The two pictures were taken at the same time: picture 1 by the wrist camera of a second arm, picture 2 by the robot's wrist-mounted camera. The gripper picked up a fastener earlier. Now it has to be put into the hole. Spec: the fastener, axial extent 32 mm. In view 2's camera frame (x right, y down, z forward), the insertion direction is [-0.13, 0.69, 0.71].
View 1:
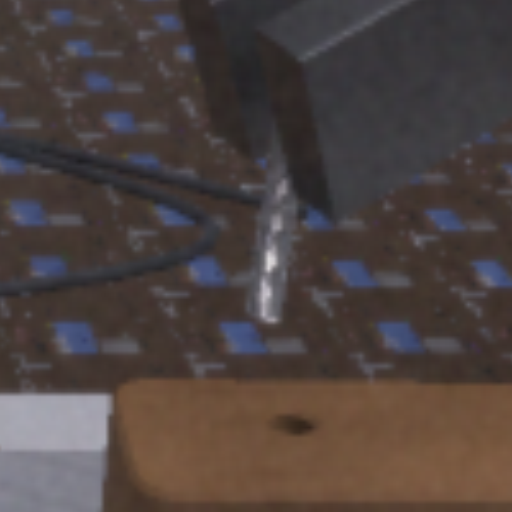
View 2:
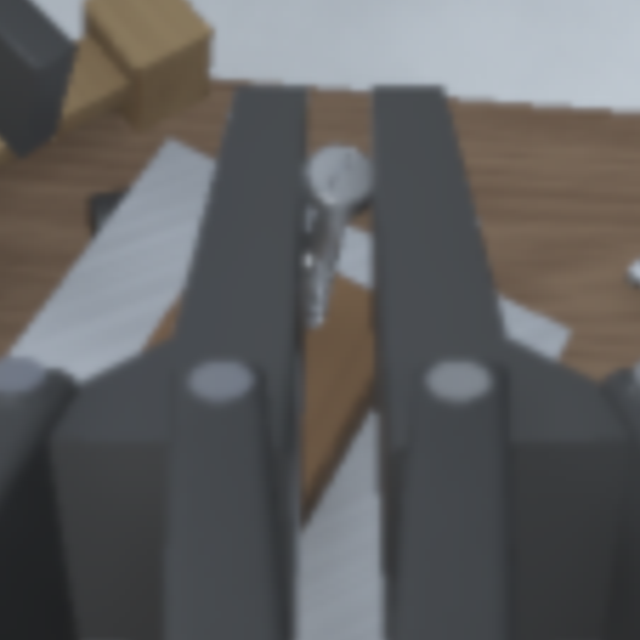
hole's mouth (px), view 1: (291, 420)
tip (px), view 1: (263, 314)
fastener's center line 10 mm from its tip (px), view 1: (275, 229)
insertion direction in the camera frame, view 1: [-0.12, 0.89, 0.44]
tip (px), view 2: (308, 315)
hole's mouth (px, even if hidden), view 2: (273, 383)
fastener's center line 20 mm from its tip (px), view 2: (328, 231)
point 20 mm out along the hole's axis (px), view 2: (288, 306)
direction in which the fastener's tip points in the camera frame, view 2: [-0.13, 0.67, 0.73]
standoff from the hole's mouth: 12.6 mm
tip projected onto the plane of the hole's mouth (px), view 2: (297, 362)
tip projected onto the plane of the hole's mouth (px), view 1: (251, 415)
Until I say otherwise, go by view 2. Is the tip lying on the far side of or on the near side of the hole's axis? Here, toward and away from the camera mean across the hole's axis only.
far side
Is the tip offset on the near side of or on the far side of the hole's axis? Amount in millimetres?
3.8 mm to the far side
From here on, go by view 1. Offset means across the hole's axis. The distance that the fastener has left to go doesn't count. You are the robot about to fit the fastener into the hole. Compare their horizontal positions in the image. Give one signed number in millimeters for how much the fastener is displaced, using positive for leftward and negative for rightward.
+4.6 mm
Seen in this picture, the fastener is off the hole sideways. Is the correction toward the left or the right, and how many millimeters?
Toward the right, 4.6 mm
